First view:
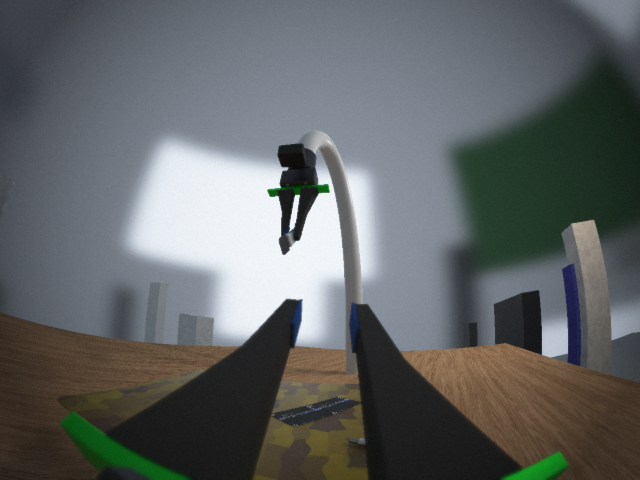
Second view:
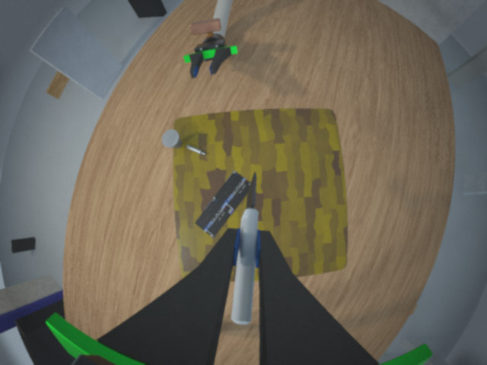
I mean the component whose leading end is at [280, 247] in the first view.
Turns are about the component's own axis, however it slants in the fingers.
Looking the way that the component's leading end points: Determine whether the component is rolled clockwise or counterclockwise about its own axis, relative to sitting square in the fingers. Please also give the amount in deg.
Clockwise, 11°
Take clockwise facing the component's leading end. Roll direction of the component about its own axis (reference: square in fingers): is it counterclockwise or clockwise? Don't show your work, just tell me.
Counterclockwise
